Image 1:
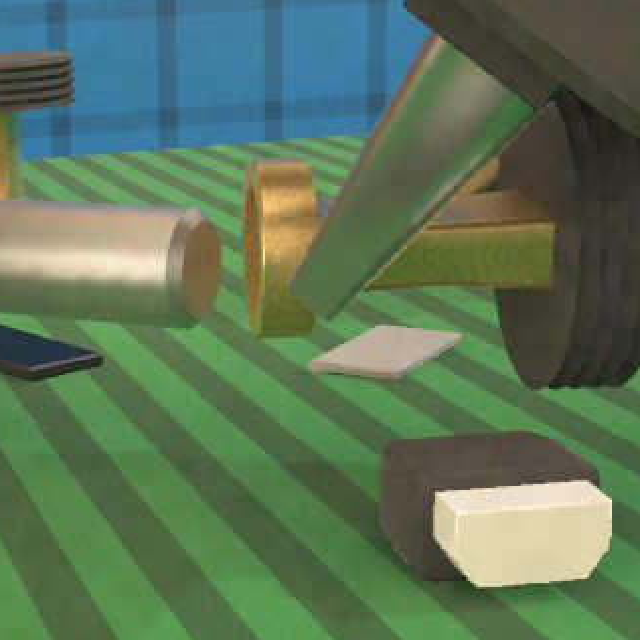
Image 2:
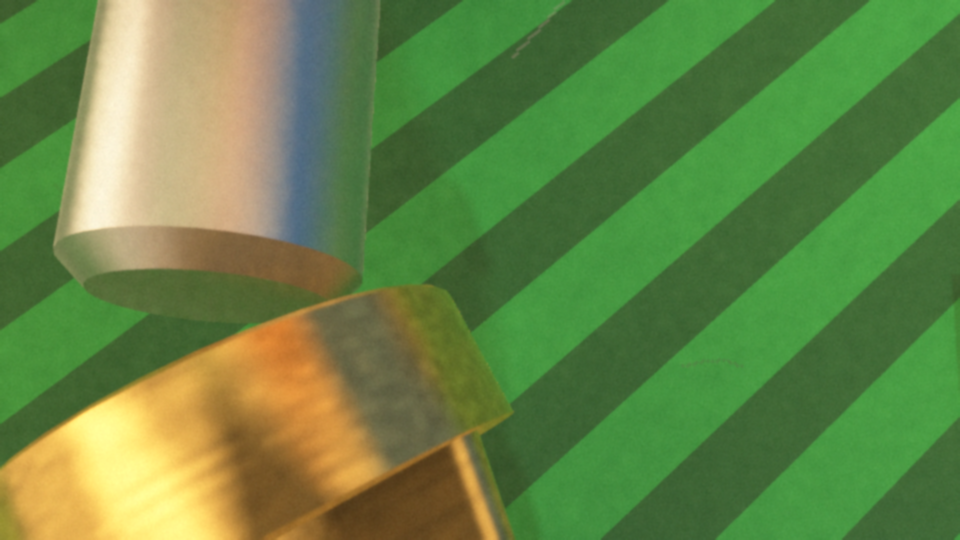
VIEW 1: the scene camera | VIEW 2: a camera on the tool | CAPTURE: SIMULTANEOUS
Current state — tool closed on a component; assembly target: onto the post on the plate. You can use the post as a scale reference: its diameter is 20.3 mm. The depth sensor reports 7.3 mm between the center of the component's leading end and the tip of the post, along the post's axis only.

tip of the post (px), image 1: [202, 269]
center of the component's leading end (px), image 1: [251, 249]
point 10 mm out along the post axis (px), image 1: [259, 273]
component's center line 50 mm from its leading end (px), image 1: [559, 236]
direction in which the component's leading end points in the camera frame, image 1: [-1.00, 0.04, 0.05]
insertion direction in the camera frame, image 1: [-0.85, -0.10, 0.52]
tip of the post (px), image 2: [213, 300]
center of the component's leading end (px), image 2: [242, 402]
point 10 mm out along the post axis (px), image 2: [196, 447]
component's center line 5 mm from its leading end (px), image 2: [275, 474]
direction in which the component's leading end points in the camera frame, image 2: [-0.47, -0.85, 0.22]
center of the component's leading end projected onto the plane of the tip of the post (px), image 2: [253, 290]
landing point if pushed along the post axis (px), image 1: [211, 246]
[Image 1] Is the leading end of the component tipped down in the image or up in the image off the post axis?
down
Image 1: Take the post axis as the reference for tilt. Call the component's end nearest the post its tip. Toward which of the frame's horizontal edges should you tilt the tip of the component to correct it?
Toward the top edge
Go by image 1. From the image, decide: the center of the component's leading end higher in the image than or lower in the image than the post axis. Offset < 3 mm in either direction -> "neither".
higher
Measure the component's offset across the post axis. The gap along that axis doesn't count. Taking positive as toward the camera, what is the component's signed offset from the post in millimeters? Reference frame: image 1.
-2.8 mm
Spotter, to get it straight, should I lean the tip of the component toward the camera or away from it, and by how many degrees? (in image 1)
Away from the camera, 28.8°
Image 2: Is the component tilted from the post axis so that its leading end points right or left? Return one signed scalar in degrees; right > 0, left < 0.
-28.0
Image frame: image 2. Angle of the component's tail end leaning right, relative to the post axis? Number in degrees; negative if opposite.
28.0
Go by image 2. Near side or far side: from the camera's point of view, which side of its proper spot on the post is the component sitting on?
Near side
